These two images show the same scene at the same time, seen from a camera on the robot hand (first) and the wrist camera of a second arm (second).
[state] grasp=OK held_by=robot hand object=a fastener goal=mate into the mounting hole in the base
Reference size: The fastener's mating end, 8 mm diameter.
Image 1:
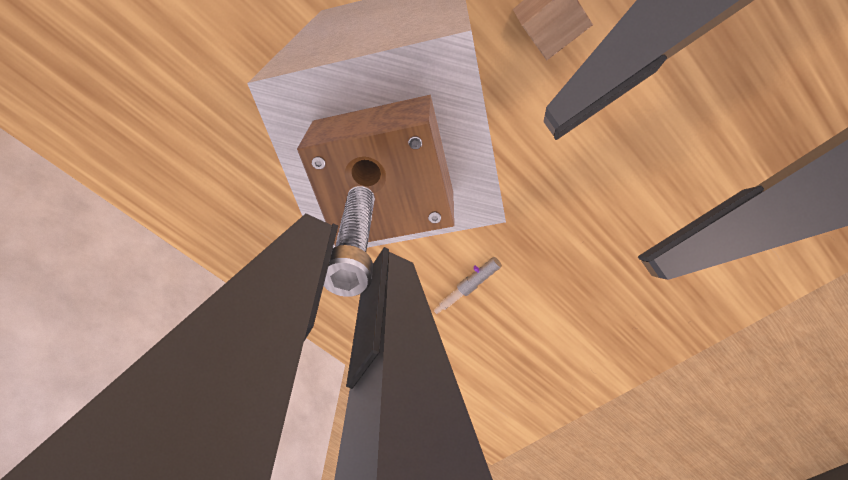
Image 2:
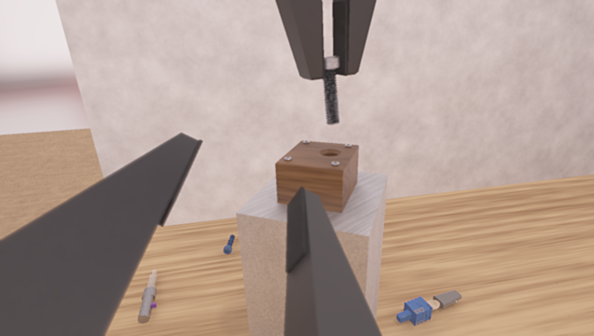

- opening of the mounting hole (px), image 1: [365, 175]
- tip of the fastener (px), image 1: [361, 196]
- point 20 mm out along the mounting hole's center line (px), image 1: [356, 207]
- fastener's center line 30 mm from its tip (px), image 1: [347, 265]
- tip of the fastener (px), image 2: [333, 123]
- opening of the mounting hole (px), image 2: [330, 152]
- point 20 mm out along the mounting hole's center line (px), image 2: [330, 118]
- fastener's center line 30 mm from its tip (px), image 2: [328, 67]
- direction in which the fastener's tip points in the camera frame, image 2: [0.12, 0.93, 0.34]
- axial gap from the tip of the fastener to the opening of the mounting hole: 17.9 mm
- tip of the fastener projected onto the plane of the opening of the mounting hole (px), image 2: [332, 153]
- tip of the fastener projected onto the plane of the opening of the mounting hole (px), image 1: [368, 169]

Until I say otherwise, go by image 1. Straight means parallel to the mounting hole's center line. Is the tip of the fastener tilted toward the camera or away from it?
toward

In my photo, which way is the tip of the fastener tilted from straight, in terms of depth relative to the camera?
Toward the camera

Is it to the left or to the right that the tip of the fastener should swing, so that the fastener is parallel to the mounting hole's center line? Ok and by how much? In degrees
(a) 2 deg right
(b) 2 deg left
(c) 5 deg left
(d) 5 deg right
a

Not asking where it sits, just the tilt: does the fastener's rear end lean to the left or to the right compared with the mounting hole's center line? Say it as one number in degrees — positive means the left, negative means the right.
-2

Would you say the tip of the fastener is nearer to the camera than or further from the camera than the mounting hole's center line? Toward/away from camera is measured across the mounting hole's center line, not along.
nearer

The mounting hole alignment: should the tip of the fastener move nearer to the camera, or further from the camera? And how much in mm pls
further, 2.4 mm
